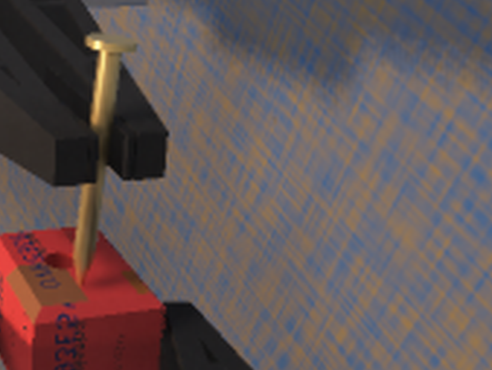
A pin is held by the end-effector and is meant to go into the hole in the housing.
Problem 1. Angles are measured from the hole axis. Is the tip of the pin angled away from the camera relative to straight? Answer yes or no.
no

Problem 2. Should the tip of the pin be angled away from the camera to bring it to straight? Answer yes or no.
yes

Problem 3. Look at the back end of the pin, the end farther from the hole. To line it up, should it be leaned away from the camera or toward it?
Toward it

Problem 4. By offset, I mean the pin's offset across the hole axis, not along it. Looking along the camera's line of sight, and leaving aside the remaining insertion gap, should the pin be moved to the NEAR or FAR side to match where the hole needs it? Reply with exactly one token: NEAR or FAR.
FAR

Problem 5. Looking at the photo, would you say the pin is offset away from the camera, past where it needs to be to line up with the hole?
No

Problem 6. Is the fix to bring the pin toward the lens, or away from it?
Away from the lens, 8.0 mm.

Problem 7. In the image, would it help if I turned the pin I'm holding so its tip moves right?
Yes

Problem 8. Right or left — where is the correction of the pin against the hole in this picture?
Left

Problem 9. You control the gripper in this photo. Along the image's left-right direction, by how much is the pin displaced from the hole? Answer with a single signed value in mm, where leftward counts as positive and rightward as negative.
-2.7 mm

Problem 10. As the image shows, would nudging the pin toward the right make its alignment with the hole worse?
Yes
